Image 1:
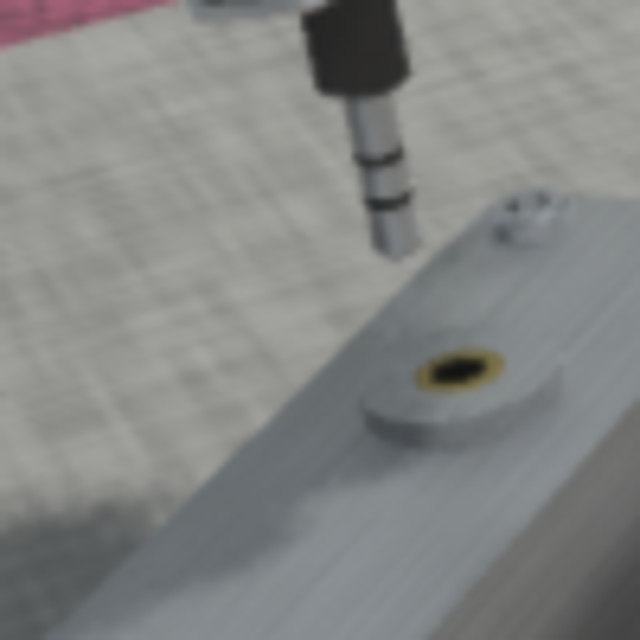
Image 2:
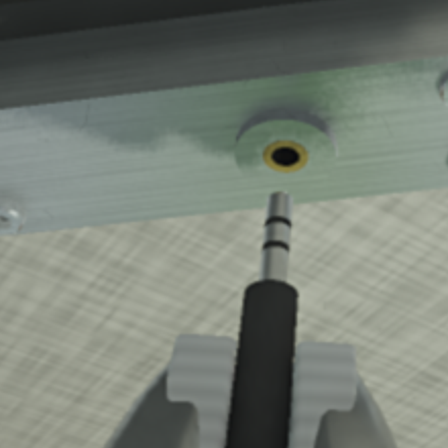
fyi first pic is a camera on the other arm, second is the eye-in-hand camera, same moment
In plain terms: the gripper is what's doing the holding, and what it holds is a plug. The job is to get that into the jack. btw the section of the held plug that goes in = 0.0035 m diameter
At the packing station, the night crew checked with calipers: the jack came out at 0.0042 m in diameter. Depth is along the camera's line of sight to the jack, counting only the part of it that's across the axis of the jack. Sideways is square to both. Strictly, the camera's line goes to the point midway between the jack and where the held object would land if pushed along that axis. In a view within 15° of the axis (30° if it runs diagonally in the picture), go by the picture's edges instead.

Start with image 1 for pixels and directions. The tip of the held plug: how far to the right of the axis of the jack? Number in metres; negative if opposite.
-0.0019

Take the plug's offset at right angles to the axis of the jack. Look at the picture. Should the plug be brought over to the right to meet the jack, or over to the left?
right

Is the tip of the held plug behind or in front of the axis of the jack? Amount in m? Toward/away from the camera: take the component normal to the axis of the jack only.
Behind, 0.0020 m

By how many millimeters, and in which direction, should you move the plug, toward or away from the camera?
2.0 mm toward the camera

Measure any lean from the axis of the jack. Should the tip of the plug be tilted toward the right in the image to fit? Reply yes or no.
yes

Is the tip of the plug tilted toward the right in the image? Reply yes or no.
no

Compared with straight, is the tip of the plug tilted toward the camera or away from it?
The tip is tilted 2.7° away from the camera.

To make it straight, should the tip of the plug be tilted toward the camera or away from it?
The tip should be tilted 2.7° toward the camera.
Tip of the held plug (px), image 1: (399, 250)
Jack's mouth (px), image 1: (458, 371)
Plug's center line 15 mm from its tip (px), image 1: (360, 66)
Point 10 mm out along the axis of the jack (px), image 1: (428, 252)
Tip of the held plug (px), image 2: (280, 196)
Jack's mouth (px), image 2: (285, 156)
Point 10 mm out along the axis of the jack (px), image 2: (280, 212)
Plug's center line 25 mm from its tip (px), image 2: (262, 387)
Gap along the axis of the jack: 0.0097 m
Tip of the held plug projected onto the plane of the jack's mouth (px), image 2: (285, 142)
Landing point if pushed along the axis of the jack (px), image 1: (429, 365)

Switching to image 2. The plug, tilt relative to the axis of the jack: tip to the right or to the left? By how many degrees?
Right, 0.1°
